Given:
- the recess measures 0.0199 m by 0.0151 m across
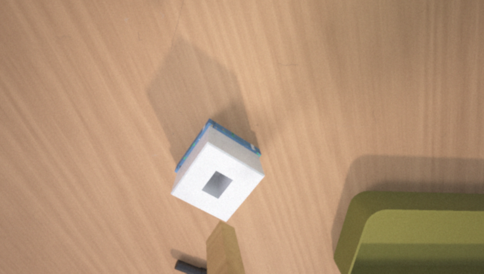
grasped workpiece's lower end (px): (220, 234)
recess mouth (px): (217, 185)
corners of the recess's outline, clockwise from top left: (216, 170), (233, 180), (218, 199), (201, 190)
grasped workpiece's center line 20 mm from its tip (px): (224, 262)
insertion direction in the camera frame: [-0.06, -0.32, 0.94]
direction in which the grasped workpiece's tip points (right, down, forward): [-0.15, -0.16, 0.98]
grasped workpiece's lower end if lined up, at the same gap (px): (216, 225)
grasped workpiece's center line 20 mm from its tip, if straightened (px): (220, 268)
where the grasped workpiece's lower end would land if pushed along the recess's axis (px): (220, 192)

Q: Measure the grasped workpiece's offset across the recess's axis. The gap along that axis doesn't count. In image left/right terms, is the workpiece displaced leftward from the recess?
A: No

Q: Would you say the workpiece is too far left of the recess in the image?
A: No

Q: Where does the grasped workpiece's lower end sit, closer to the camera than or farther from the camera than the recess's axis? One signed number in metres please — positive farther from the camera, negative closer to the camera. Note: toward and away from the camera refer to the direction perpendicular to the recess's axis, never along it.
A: 0.007

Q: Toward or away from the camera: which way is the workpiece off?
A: Away from the camera

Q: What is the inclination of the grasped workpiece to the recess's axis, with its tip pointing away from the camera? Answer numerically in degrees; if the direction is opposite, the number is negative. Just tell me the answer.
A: 9.9

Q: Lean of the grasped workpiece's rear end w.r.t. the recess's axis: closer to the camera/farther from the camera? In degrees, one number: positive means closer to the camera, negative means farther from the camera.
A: 9.9
